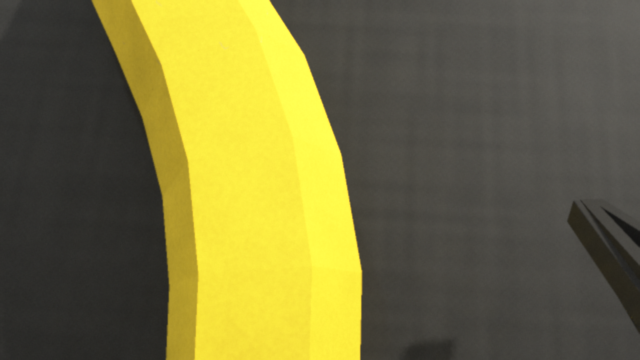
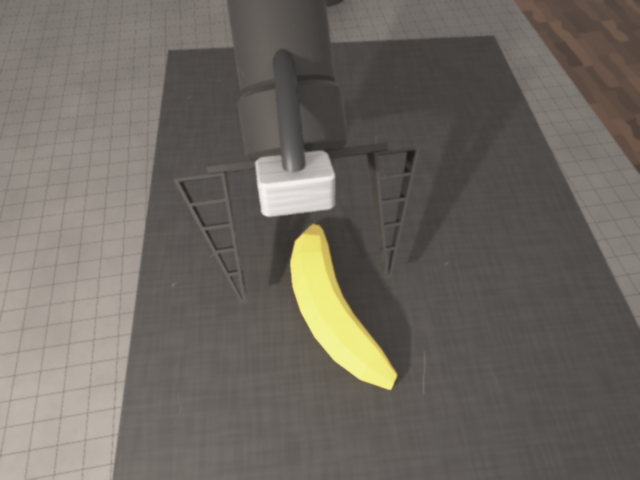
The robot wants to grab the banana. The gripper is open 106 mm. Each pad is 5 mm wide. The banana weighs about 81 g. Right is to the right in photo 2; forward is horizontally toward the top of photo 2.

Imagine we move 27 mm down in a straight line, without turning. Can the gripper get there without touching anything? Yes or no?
No
